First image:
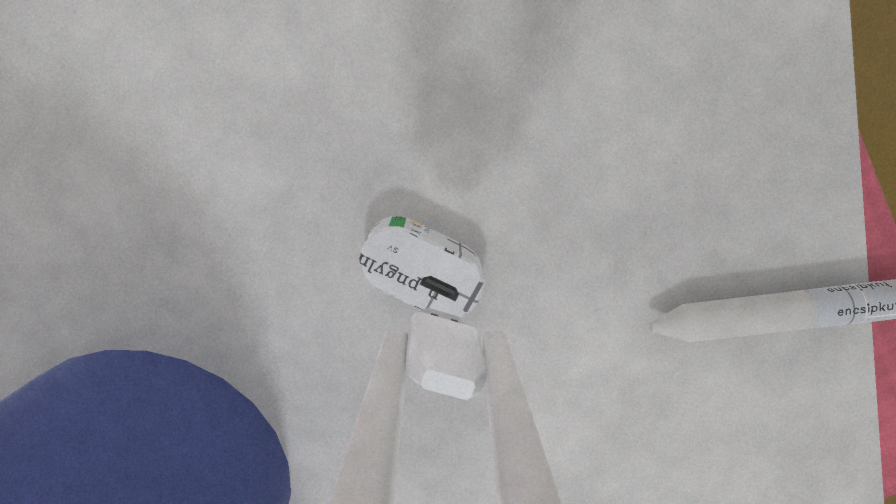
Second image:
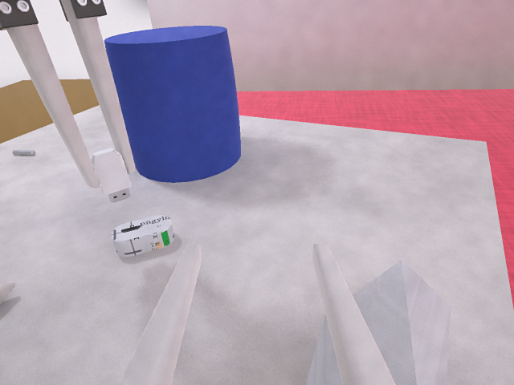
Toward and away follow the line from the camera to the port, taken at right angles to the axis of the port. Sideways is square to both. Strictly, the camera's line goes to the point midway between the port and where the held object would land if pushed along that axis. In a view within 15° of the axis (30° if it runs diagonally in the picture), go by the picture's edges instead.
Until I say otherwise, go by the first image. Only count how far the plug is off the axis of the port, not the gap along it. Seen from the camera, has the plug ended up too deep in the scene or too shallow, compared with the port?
Too shallow

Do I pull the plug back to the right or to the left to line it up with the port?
left

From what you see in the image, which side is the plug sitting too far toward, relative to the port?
The right

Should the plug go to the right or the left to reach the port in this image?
The left

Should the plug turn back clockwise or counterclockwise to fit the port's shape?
clockwise

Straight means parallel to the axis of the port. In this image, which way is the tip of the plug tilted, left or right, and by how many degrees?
Left, 3 degrees

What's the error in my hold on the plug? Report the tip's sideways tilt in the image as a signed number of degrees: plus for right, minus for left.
-3°

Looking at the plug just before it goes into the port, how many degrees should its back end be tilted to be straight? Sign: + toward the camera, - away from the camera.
-2°

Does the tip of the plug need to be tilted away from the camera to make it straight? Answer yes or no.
no
